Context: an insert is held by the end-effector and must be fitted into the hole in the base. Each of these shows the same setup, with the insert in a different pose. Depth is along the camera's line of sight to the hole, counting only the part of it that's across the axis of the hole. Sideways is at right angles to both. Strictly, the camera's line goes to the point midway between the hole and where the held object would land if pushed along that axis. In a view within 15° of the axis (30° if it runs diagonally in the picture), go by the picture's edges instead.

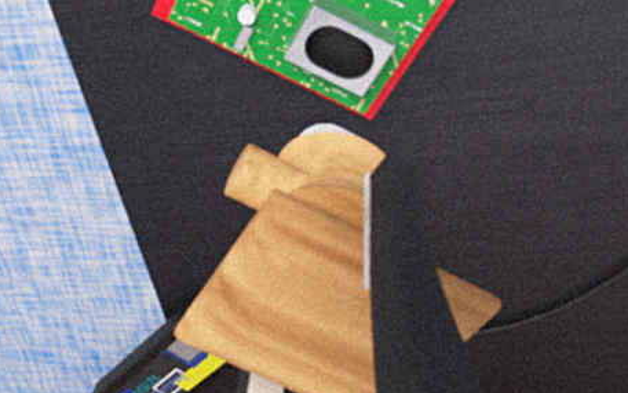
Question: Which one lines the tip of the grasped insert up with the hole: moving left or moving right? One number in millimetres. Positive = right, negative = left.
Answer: -2
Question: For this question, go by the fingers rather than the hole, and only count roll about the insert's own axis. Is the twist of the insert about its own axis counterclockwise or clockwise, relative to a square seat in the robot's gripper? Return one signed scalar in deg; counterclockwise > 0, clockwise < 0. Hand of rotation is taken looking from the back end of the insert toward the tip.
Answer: 0.0
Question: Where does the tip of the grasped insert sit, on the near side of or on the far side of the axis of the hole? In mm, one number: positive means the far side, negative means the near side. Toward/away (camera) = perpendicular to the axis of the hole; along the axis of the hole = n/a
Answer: -1
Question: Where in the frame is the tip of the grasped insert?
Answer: (338, 153)
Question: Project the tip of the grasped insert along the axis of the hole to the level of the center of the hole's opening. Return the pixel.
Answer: (344, 51)

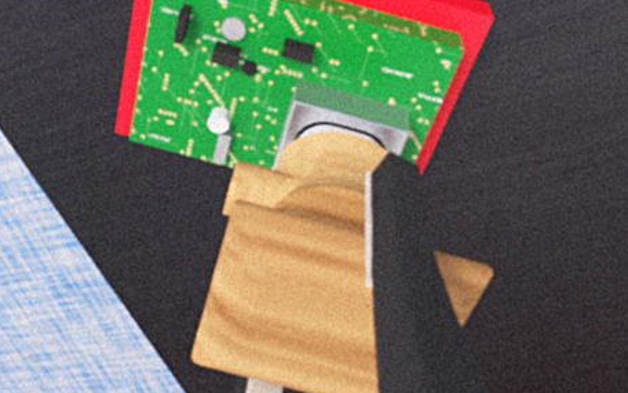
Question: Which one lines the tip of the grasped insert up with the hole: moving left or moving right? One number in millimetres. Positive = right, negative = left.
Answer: 0
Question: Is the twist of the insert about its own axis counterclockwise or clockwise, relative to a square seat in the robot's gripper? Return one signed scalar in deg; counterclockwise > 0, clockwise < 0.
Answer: 14.3
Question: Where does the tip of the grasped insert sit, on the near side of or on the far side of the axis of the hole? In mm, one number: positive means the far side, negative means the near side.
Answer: 0
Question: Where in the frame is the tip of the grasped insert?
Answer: (339, 152)
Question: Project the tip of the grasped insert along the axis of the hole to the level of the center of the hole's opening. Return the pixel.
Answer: (339, 151)

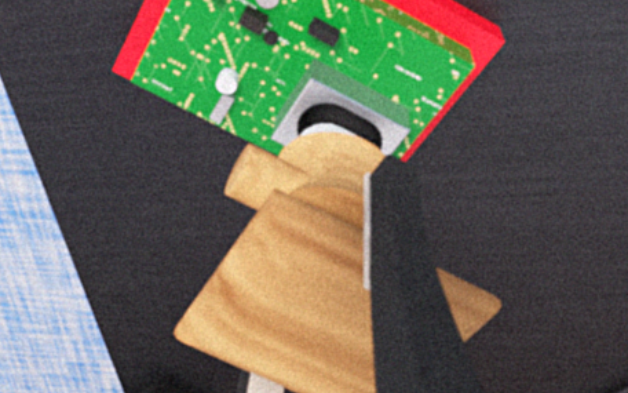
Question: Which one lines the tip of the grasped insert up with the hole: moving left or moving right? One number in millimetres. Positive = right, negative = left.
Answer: 0
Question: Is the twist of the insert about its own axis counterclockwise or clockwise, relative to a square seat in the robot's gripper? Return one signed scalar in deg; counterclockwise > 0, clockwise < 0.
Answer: 0.0
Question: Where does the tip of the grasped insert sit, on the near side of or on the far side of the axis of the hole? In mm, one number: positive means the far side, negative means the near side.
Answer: 0
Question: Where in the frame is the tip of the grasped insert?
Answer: (338, 153)
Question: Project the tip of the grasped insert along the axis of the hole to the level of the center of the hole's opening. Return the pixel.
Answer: (339, 135)

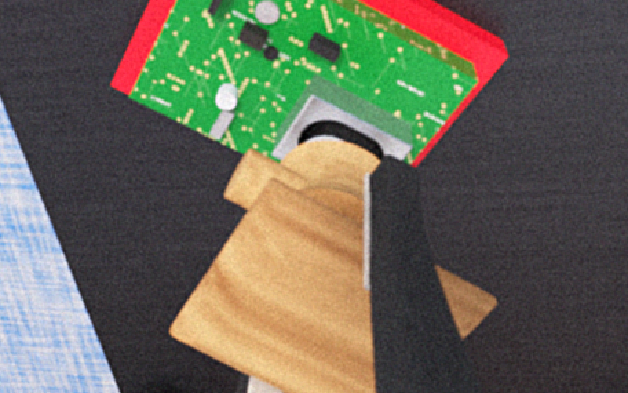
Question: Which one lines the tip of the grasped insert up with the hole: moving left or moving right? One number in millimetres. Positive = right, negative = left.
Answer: 0
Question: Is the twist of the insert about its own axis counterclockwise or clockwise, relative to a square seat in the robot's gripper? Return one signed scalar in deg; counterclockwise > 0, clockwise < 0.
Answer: 0.1
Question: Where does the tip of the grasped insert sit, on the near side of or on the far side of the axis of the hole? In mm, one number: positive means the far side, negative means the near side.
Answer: 2
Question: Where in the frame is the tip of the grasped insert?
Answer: (338, 166)
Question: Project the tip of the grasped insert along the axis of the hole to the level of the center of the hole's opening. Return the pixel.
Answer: (339, 157)

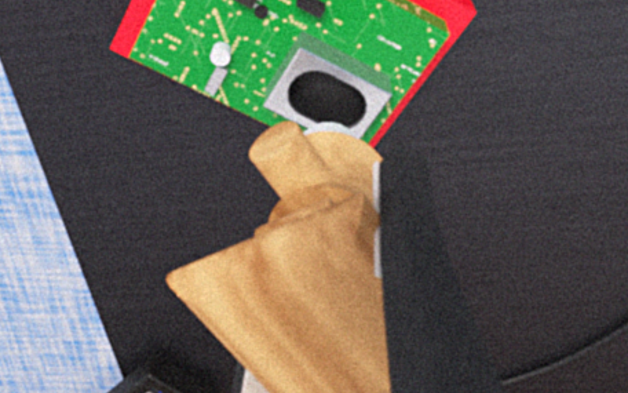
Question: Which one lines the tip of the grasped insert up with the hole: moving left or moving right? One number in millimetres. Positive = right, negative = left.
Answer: -3
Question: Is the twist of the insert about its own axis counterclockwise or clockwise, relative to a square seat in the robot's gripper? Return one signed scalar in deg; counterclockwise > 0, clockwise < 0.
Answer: -28.8
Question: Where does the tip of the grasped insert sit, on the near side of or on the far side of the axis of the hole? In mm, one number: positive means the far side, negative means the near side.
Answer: 2
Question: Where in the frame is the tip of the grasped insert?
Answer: (336, 156)
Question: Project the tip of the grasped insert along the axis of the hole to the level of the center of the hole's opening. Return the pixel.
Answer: (335, 106)

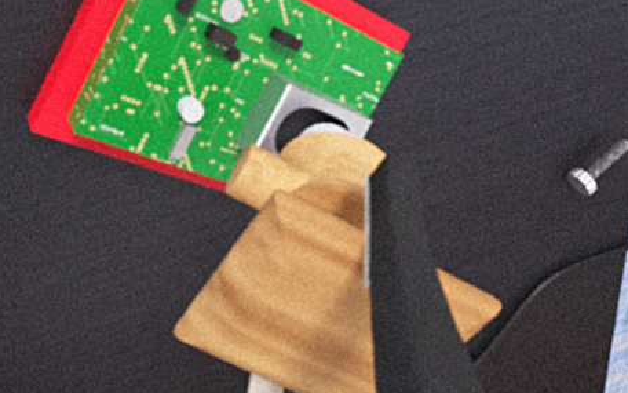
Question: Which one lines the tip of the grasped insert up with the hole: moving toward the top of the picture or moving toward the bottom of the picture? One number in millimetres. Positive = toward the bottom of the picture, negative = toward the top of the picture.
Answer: 2
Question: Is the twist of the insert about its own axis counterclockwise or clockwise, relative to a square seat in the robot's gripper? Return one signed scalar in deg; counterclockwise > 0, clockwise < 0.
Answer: -0.7
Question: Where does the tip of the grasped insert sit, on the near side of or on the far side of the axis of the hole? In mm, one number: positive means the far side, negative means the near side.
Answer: 1
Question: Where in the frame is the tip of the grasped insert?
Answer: (338, 153)
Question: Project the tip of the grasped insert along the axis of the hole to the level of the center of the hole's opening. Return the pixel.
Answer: (319, 137)

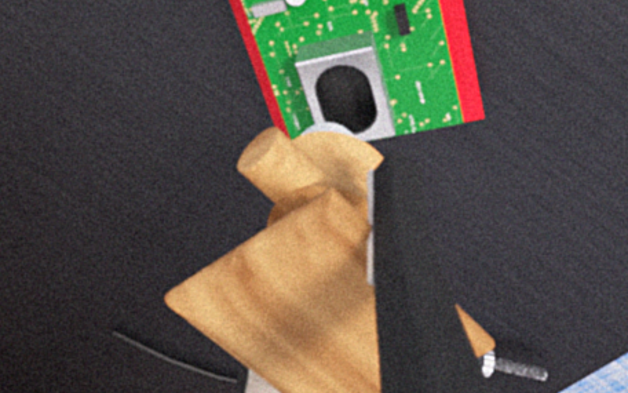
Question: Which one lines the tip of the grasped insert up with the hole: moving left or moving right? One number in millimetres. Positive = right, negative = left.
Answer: 2
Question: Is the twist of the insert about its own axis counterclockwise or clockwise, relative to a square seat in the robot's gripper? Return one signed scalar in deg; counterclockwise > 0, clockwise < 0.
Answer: -18.5
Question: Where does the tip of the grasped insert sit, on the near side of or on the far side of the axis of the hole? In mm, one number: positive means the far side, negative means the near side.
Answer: 1
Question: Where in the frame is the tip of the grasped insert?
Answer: (337, 155)
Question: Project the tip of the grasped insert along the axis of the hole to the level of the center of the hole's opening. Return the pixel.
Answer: (340, 103)

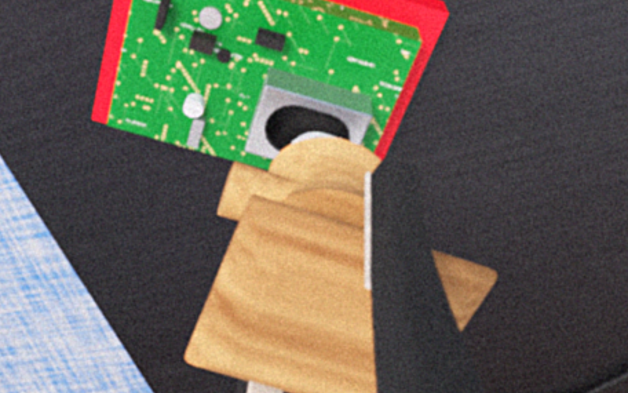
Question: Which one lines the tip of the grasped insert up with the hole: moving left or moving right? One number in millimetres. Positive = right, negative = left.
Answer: -6
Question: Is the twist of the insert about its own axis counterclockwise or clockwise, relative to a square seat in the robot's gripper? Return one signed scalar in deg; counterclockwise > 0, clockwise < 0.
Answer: 9.2
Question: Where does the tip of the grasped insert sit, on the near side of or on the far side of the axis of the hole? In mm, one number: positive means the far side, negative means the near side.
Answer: 0
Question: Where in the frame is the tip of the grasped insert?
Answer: (329, 160)
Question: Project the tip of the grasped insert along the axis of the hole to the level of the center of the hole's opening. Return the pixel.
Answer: (329, 134)
